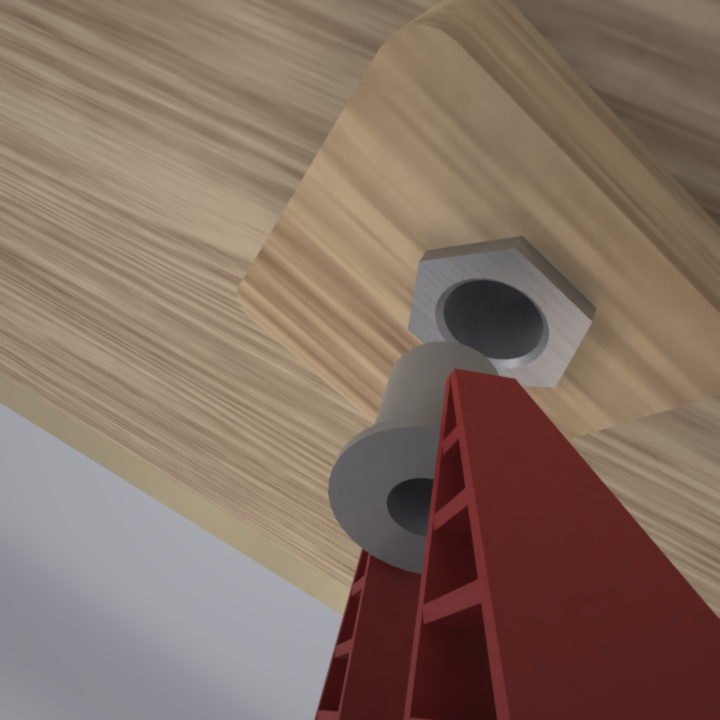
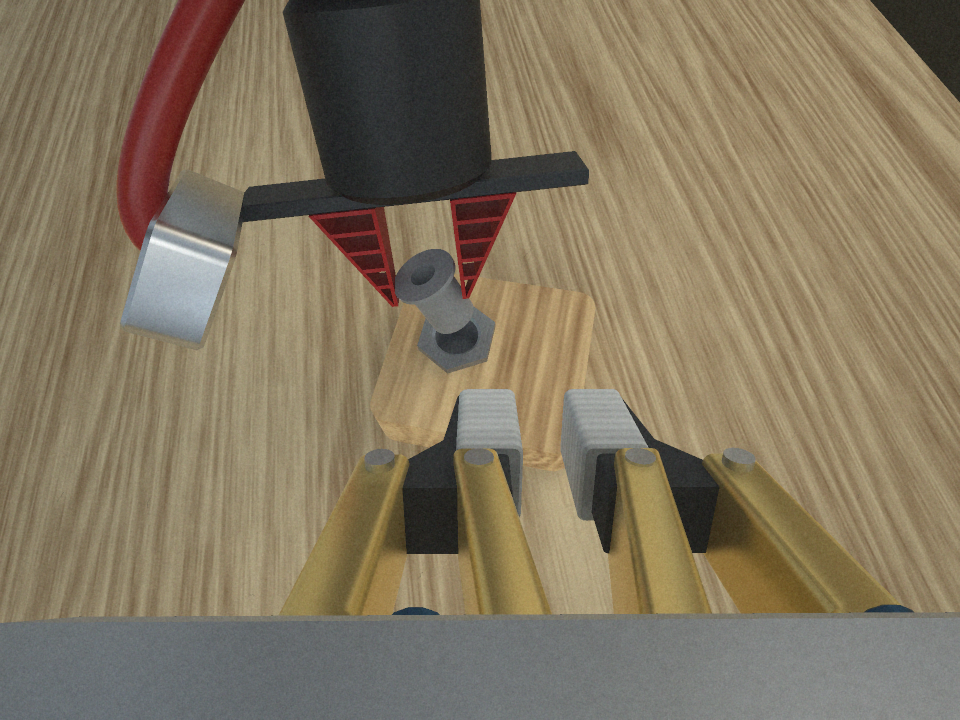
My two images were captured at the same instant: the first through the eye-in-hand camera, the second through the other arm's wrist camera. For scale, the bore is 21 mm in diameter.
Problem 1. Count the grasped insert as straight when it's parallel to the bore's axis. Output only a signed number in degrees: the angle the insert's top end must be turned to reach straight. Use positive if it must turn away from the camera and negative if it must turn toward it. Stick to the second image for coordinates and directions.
-10
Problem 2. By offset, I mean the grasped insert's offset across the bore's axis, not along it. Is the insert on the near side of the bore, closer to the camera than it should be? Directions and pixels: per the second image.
Yes
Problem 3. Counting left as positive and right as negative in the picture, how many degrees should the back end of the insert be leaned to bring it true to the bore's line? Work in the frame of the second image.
-19°
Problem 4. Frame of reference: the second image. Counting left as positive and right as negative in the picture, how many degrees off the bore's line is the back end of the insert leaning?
19°
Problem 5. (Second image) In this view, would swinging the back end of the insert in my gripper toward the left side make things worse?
Yes
